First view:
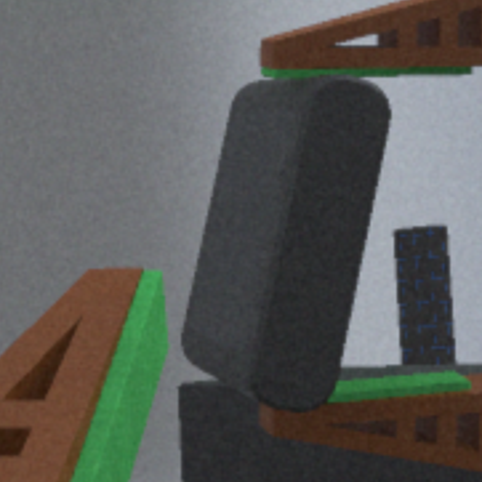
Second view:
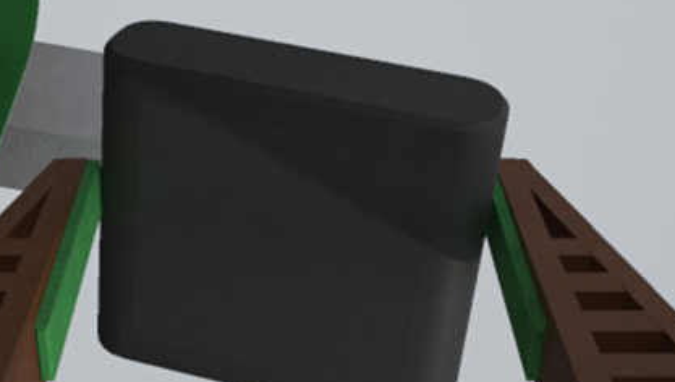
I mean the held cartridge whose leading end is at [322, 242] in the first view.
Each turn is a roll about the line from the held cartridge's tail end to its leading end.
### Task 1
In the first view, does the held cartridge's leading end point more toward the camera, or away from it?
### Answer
toward
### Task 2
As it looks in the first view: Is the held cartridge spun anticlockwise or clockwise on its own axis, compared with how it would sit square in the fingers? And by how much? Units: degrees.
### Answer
13.7 degrees clockwise
